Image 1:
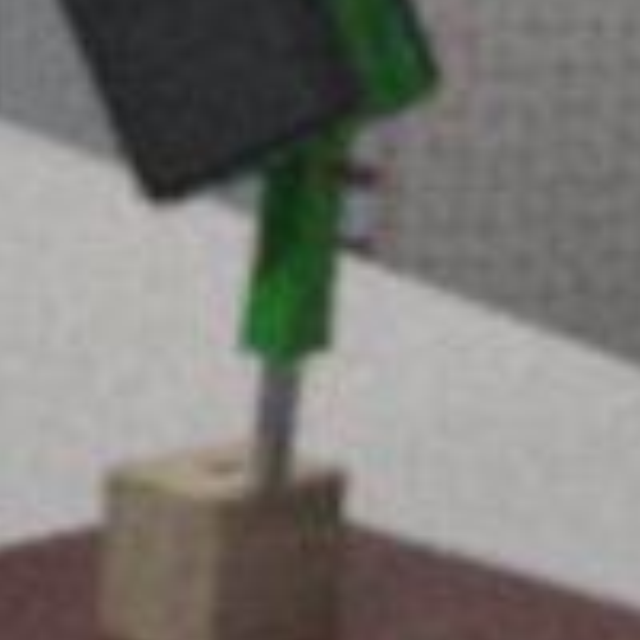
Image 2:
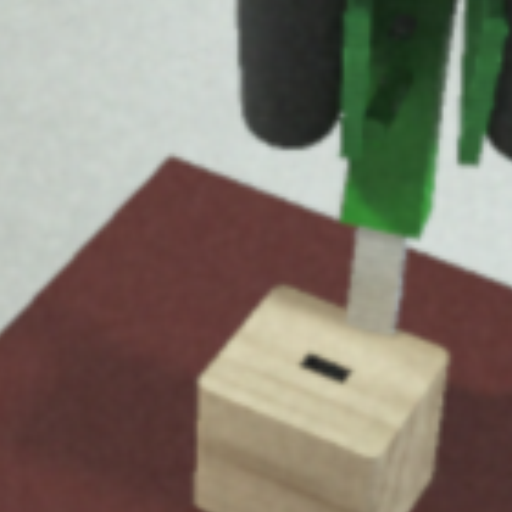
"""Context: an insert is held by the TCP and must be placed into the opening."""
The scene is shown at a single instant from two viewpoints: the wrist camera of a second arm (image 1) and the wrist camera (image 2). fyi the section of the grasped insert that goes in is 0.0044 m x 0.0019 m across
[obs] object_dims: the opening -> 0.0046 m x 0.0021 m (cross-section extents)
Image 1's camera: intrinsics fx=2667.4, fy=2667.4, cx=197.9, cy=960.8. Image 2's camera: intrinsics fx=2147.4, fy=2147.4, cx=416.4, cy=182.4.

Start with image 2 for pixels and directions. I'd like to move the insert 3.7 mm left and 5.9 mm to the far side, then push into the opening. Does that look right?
Not yet. That move goes the wrong way. Tilt the insert's top 6 deg to the near side, pivoting on its tip. Twist it 11 deg clockwise, as seen from its top. Shift the insert 3.7 mm left and 5.9 mm to the near side. Then push it straight in.
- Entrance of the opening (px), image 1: [225, 468]
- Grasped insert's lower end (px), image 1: [268, 482]
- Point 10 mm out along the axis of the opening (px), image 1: [228, 360]
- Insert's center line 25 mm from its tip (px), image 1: [302, 206]
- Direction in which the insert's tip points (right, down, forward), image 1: [-0.10, 0.87, 0.48]
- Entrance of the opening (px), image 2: [325, 368]
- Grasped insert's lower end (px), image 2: [370, 325]
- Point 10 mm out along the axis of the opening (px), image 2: [332, 286]
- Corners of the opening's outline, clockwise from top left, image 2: [308, 351], [353, 370], [343, 384], [297, 365]
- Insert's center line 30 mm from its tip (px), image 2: [408, 44]
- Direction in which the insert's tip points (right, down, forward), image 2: [-0.12, 0.83, 0.55]
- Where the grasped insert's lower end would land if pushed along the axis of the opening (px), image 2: [370, 327]
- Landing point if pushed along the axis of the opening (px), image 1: [268, 485]

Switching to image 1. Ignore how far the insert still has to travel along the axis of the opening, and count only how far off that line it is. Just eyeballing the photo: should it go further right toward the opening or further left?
It should go further left.
